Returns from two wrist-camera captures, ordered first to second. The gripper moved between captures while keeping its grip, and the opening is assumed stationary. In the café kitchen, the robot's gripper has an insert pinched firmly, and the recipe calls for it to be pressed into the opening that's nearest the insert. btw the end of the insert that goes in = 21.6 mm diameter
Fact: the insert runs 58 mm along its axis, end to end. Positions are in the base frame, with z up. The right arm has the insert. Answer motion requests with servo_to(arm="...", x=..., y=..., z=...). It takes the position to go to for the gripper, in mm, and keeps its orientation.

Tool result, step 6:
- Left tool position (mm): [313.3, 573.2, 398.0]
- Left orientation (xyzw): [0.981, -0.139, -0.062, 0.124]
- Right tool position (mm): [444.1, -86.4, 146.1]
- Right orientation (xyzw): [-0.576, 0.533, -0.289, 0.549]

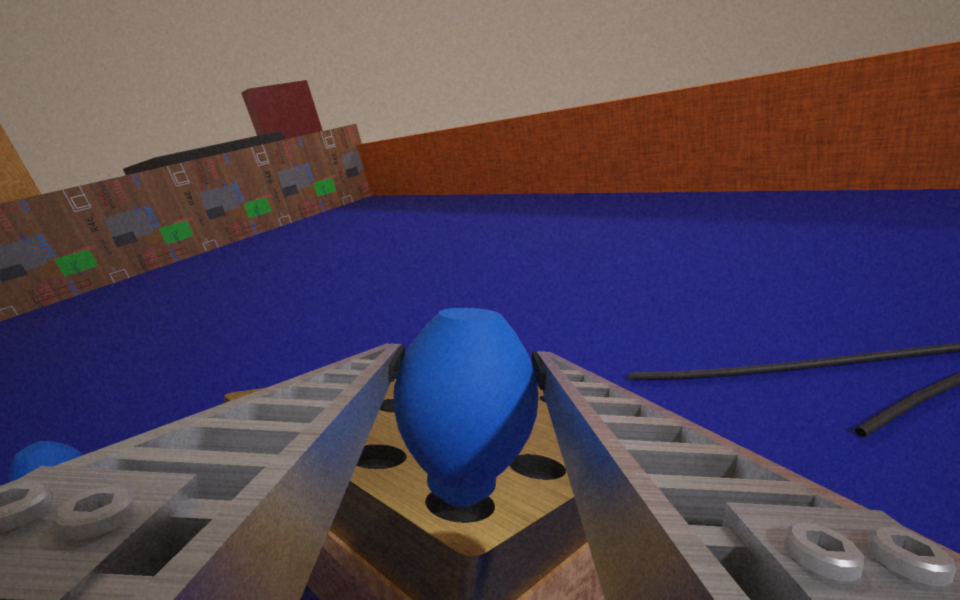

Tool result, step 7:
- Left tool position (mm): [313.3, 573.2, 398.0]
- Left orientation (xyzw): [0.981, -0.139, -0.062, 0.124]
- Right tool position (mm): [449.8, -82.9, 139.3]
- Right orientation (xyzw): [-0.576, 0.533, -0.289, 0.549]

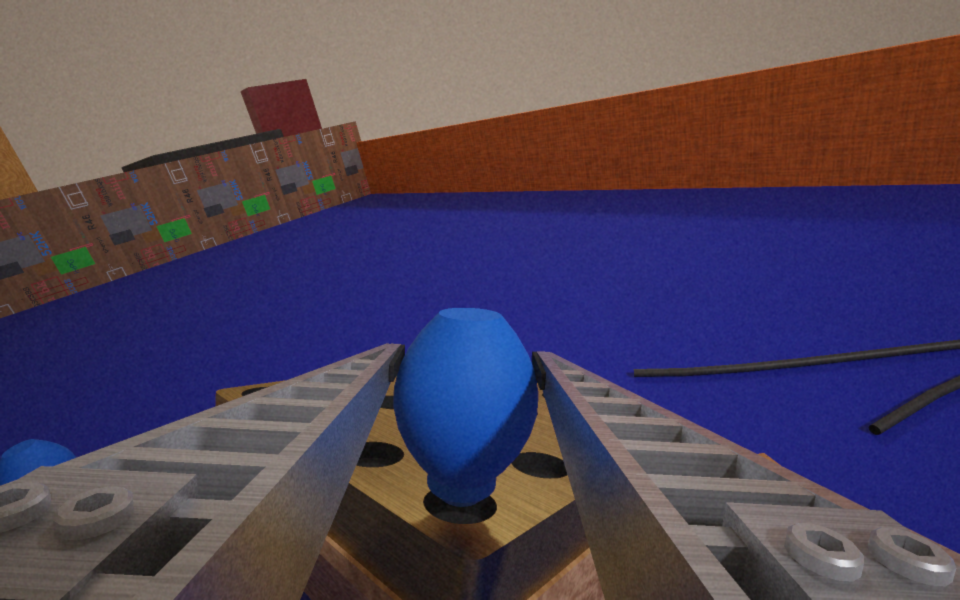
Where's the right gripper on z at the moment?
139.3

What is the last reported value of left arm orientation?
[0.981, -0.139, -0.062, 0.124]

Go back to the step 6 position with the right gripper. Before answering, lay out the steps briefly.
Now at [449.8, -82.9, 139.3]
Move by [-5.7, -3.5, 6.8]
x: 449.8 - 5.7 = 444.1
y: -82.9 - 3.5 = -86.4
z: 139.3 + 6.8 = 146.1
Answer: servo_to(arm="right", x=444.1, y=-86.4, z=146.1)
